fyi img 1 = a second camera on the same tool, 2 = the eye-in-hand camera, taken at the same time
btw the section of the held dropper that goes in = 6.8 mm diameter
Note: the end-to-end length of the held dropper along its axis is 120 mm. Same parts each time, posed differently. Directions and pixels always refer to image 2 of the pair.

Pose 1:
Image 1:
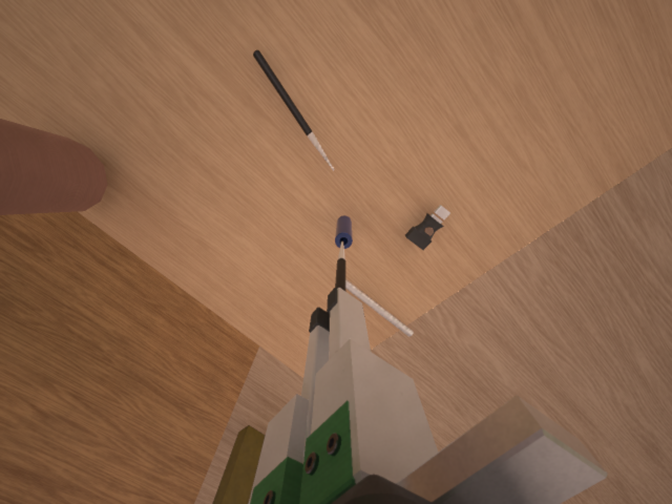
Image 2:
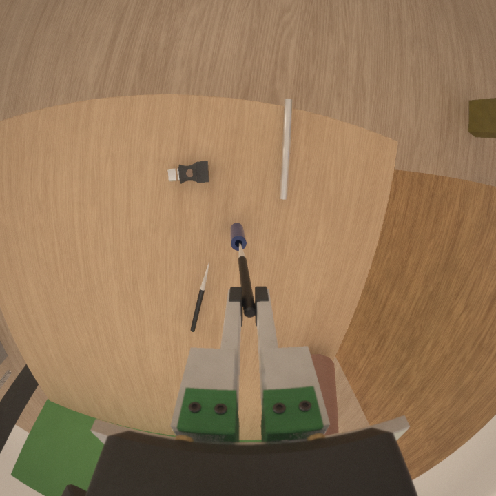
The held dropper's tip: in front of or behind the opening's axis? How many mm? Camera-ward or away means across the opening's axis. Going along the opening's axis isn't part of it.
behind, 1 mm

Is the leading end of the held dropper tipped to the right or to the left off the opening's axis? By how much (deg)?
0°

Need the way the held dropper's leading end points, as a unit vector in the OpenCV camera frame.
[-0.08, -0.34, 0.94]

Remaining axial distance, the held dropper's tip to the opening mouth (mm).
Can't tell exactly from this far: probably 0 to 13 mm. A closer look would help.

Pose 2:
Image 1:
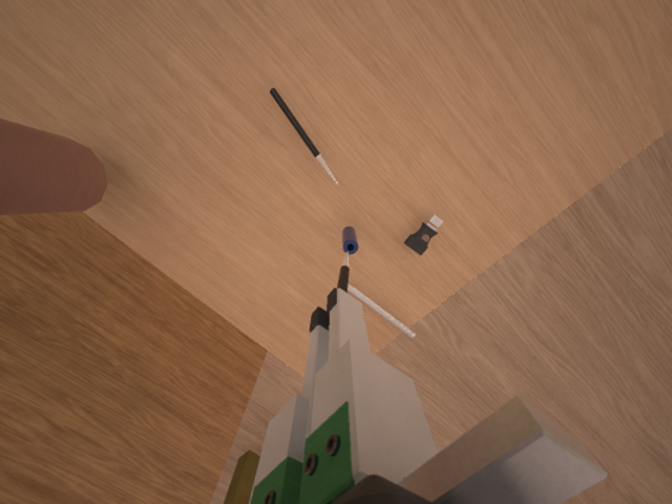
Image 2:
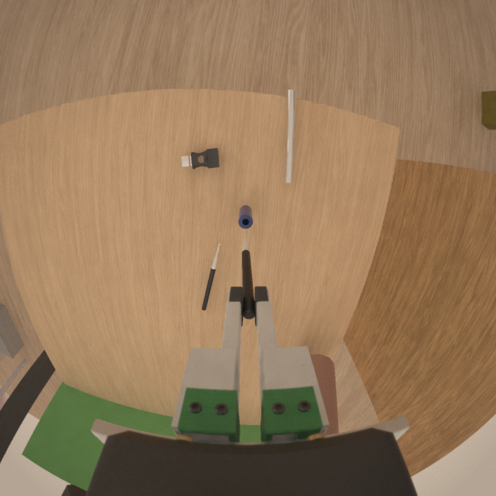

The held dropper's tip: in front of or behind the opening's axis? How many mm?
behind, 6 mm

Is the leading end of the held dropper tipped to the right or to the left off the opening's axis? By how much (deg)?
left, 1°

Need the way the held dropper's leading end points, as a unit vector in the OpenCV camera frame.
[-0.03, -0.43, 0.90]

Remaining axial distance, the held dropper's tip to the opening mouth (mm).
Can't tell exactly from this far: probably 14 to 41 mm. A closer look would help.

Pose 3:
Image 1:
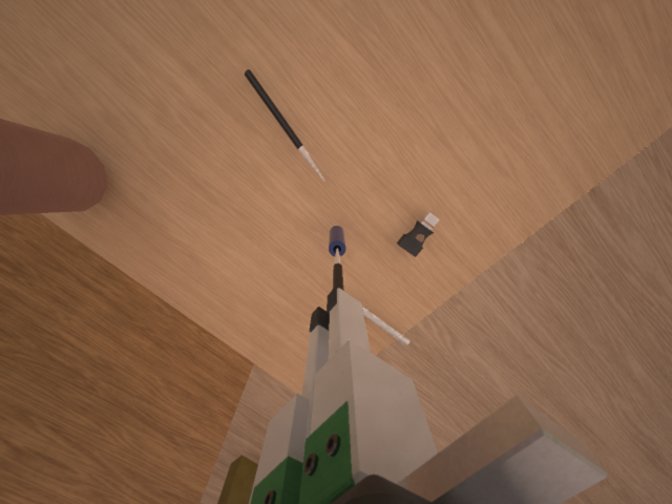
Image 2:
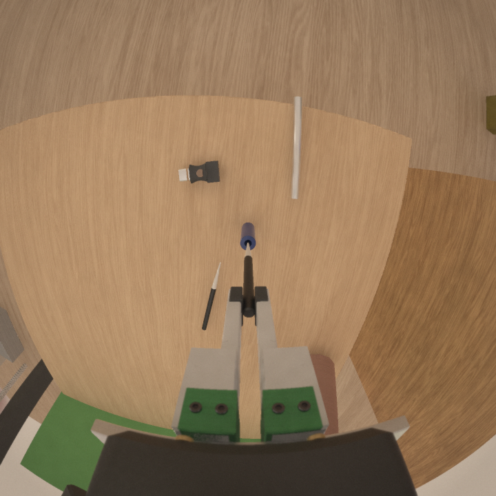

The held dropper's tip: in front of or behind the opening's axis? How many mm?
0 mm

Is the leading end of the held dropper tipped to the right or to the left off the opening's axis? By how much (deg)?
0°

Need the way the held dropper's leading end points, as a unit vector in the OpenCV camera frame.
[0.00, -0.35, 0.94]

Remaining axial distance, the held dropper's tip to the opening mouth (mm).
Can't tell exactly from this far: probably 0 to 12 mm. A closer look would help.

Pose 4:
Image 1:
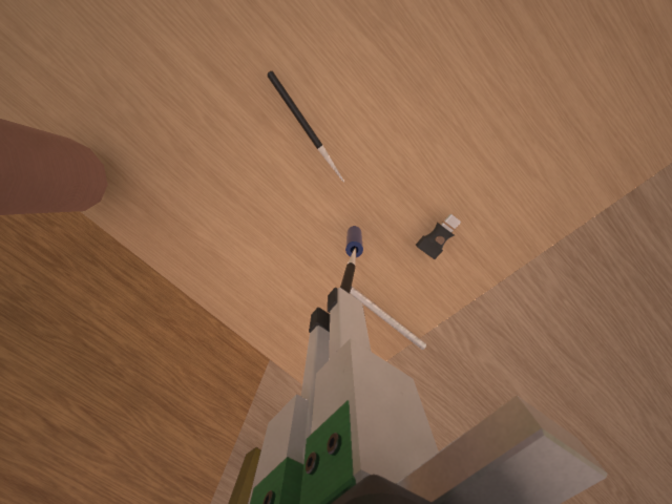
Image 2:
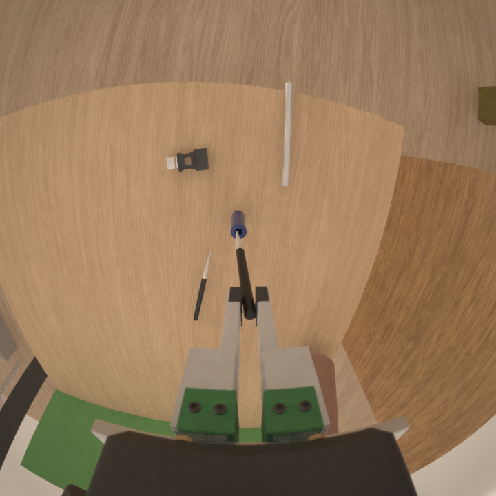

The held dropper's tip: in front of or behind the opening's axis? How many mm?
0 mm

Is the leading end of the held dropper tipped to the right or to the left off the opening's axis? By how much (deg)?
left, 3°

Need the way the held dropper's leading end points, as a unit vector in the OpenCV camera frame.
[-0.10, -0.46, 0.88]

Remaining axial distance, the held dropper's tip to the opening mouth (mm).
Can't tell exactly from this far: probably 0 to 12 mm. A closer look would help.
